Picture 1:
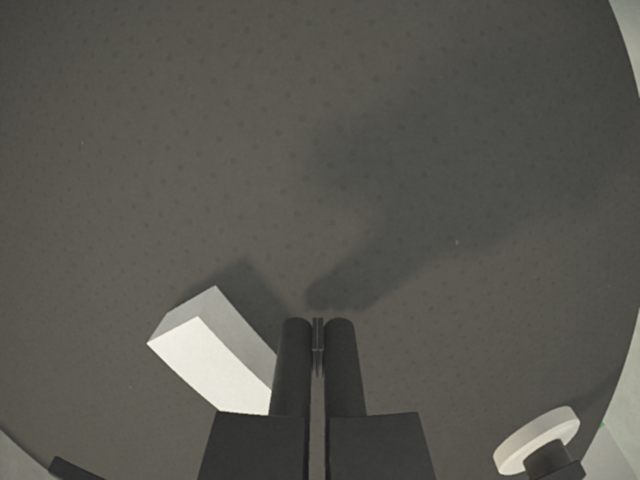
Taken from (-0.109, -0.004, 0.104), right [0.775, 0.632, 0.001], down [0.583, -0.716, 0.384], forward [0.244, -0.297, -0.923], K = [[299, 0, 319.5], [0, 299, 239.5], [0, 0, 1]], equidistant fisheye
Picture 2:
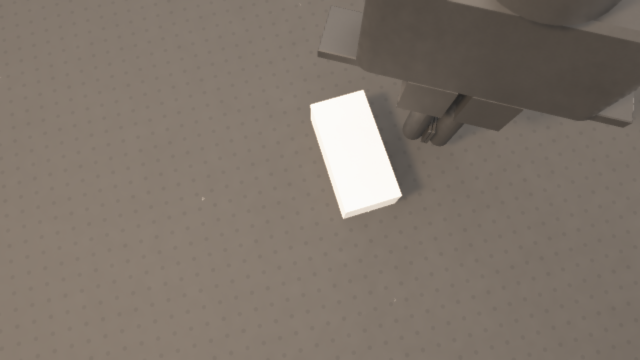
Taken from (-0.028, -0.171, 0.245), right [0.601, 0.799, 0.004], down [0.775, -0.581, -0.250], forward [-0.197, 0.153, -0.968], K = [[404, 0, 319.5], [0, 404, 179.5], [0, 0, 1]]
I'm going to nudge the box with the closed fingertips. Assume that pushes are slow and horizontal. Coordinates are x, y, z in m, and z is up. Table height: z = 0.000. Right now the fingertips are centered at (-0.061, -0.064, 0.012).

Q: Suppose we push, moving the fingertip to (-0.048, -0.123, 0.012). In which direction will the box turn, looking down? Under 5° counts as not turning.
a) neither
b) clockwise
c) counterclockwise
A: b

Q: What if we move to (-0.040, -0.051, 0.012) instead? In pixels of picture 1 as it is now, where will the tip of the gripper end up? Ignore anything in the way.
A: (379, 335)
